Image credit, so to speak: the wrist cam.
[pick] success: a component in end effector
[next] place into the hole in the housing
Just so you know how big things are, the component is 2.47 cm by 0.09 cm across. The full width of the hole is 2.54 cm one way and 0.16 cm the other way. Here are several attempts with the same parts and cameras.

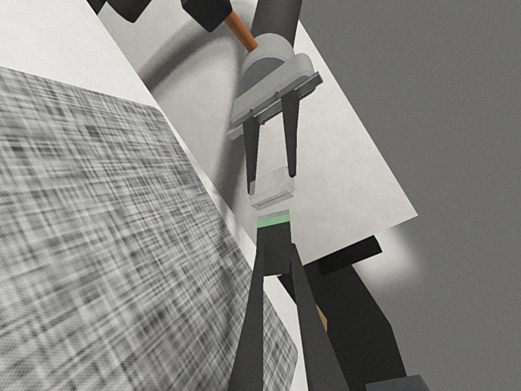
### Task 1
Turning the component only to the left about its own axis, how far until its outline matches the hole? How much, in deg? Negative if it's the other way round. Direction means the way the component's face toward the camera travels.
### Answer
14
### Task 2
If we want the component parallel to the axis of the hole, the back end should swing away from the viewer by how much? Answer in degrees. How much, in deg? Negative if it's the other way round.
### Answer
4
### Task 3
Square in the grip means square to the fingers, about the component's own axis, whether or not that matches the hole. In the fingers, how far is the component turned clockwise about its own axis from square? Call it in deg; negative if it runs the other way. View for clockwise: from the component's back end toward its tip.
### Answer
-23
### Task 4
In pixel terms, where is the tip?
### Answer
(273, 213)
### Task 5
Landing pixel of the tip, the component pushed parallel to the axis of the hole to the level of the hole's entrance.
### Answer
(272, 199)

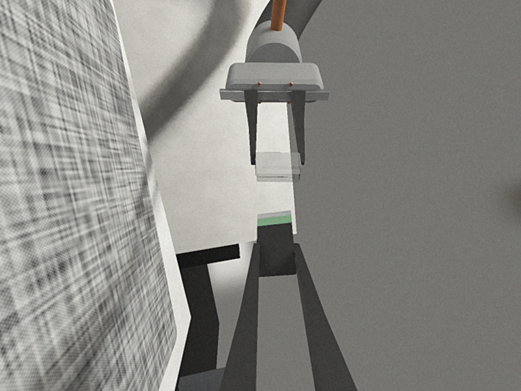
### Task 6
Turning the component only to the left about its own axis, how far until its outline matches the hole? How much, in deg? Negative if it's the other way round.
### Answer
-13
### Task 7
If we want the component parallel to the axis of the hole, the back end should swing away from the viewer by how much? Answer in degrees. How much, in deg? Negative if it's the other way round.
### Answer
2
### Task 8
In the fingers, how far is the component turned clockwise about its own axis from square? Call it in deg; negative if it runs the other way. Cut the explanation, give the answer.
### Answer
-13
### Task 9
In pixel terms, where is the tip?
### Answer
(274, 212)
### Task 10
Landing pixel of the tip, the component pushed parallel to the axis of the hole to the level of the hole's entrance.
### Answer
(273, 180)

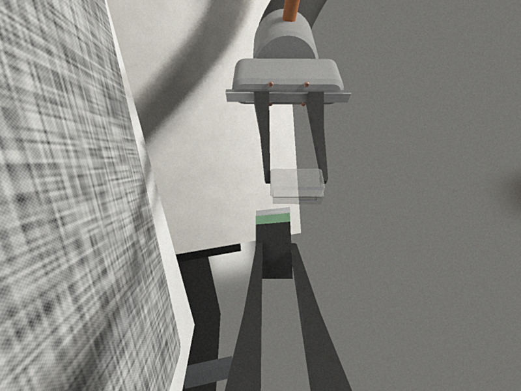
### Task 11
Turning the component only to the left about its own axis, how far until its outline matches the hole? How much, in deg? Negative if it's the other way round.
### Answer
-21
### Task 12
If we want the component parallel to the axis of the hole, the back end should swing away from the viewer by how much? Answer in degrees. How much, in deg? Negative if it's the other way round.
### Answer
-13
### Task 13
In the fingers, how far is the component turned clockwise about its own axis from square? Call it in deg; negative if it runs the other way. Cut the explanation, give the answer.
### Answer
-21
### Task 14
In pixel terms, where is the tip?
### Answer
(272, 209)
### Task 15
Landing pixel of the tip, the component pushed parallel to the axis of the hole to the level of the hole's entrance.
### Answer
(272, 204)

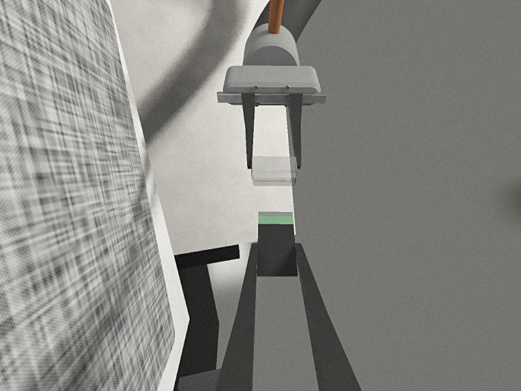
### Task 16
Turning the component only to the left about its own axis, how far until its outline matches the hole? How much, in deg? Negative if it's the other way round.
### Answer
0
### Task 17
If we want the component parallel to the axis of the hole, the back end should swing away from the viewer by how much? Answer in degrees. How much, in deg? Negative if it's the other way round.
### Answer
0
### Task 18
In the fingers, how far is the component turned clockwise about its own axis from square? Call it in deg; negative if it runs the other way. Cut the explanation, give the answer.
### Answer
0
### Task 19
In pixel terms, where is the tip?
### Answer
(275, 211)
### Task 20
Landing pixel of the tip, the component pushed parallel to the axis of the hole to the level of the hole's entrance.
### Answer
(274, 182)

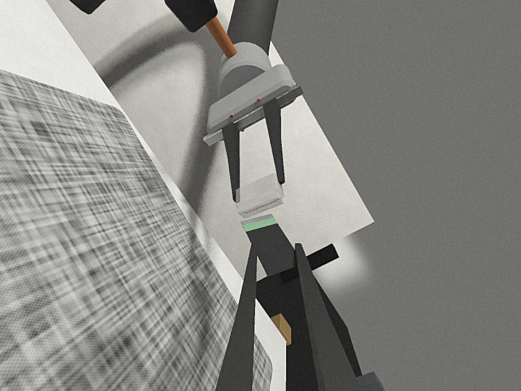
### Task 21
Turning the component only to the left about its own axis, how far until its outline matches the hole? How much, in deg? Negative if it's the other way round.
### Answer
39
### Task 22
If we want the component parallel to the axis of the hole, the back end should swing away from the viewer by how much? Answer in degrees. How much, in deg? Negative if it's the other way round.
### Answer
8
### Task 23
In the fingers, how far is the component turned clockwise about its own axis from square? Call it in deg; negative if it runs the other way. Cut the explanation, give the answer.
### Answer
7
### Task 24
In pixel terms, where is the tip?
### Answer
(256, 217)
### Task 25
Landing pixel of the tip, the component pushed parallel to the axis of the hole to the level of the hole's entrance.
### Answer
(255, 210)

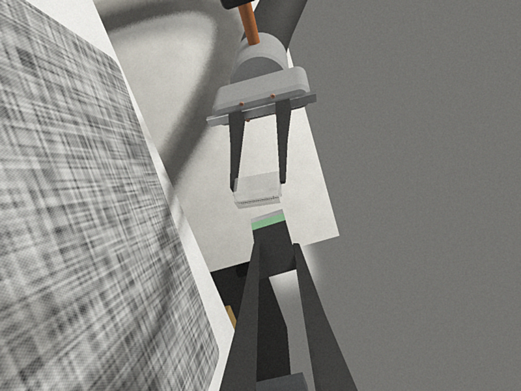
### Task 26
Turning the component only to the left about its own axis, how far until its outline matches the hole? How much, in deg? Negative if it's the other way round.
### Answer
-1
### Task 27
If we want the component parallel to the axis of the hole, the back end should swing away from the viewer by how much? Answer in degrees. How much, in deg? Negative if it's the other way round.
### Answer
6
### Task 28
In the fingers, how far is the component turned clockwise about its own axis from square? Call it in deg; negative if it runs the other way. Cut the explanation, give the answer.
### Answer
-17
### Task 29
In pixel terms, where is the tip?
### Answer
(266, 214)
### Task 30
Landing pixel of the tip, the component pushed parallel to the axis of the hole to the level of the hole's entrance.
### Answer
(266, 203)
